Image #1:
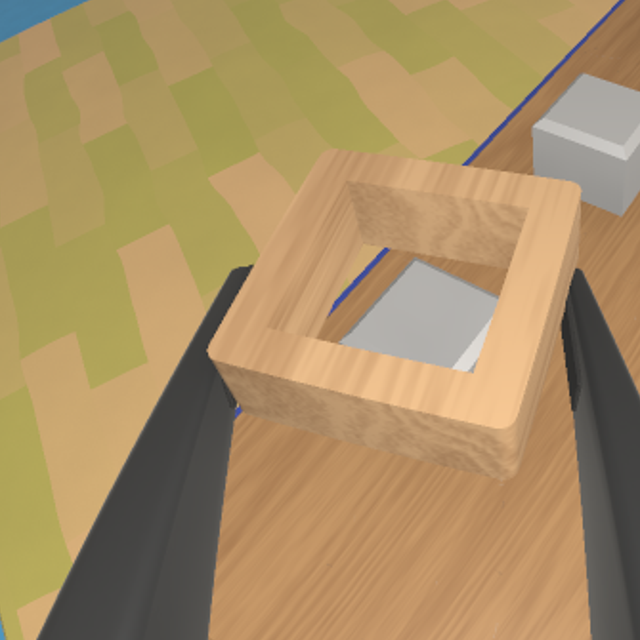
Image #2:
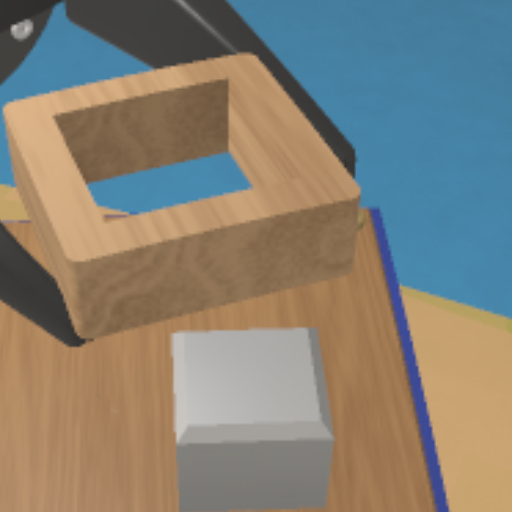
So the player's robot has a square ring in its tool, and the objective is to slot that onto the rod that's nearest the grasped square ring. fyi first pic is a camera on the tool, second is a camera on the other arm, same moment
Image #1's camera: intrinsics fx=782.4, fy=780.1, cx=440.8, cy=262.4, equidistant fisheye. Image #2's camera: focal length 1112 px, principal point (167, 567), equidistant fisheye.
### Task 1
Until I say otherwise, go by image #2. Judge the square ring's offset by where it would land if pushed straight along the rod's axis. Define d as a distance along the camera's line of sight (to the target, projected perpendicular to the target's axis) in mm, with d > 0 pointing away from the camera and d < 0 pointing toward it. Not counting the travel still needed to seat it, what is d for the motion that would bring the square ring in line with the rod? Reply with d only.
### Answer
-13.5

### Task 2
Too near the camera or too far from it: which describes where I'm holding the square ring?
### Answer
Too far from it.

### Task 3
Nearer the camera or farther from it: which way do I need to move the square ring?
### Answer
Nearer the camera.

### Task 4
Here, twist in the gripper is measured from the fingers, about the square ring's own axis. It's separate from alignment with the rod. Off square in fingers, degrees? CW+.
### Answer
+18°

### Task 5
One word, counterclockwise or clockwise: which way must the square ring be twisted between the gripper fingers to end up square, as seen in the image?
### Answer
counterclockwise

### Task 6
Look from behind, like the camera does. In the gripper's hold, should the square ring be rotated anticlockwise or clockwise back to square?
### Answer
It should be rotated anticlockwise by 18 degrees.

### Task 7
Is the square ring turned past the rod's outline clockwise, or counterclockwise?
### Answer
counterclockwise

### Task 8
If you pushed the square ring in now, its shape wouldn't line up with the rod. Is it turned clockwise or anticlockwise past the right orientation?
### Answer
It's turned anticlockwise past it.

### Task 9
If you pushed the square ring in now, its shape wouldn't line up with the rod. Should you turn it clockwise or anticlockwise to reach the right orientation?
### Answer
Turn it clockwise.

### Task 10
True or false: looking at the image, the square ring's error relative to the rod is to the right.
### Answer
False

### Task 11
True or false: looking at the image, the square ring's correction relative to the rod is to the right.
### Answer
True
